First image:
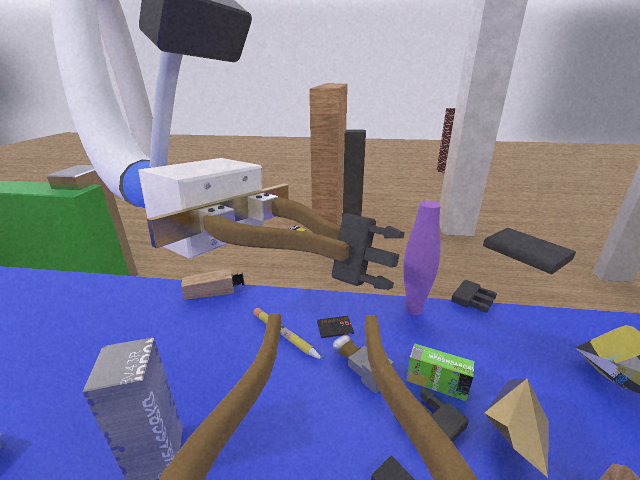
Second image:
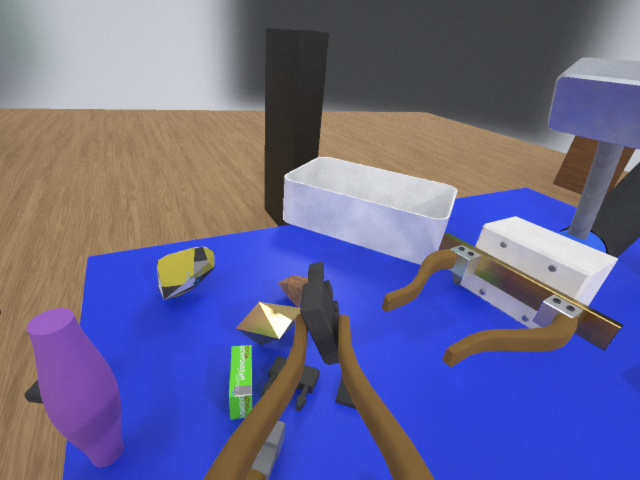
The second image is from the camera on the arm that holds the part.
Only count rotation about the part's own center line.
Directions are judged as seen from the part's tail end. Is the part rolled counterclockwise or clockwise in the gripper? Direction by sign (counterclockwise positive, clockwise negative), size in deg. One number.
18

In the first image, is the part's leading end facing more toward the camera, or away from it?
toward

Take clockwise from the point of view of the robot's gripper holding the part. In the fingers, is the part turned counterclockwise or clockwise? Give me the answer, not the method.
counterclockwise

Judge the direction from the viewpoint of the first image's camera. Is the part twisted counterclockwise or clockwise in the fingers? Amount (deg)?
clockwise, 18°
